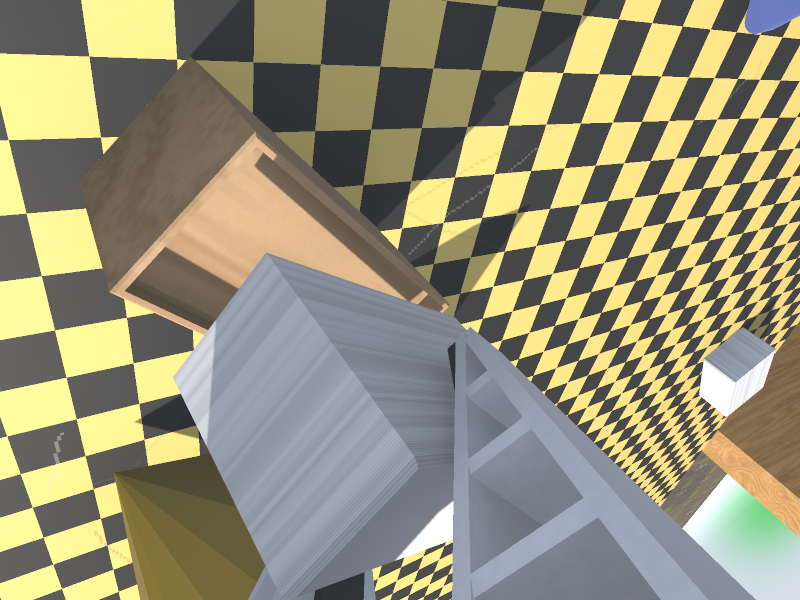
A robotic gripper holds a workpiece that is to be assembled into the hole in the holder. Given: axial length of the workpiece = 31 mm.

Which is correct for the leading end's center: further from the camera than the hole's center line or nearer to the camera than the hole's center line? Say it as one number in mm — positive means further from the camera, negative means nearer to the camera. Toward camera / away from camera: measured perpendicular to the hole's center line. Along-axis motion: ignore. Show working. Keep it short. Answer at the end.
Leading end at [338, 337], hole at [316, 301]
Gap along the axis ≈ 10.5 mm
Pushed straight in, it lands at [311, 298]
Its miss has a component of 4.9 px nearer to the camera
Scale that way ≈ 4.37 px/mm
Offset = 4.9 / 4.37 = 1.1 mm
=> -1.1

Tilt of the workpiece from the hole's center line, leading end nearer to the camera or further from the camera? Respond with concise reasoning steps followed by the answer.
If it were straight, the workpiece would be seen about 49° from end-on
It's seen about 58° from end-on
Its back end leans 58 - 49 = 9° further from the camera, so its leading end points nearer to the camera
=> nearer

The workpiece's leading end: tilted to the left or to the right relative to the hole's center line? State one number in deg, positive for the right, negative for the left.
-2

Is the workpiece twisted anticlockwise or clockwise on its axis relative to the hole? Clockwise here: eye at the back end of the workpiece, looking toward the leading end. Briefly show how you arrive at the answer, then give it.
Across its leading end, its midline runs from [303, 380] to [376, 292]
Matched to the hole, that would run from [296, 379] to [381, 295]
So it's rolled about 10° anticlockwise
=> anticlockwise

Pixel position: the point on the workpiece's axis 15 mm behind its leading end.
[393, 412]

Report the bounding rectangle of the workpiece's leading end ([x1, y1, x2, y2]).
[179, 255, 447, 388]

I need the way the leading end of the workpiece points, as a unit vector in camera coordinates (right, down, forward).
[-0.56, -0.65, 0.51]

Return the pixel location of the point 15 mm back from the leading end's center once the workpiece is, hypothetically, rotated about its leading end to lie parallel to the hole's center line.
[386, 407]
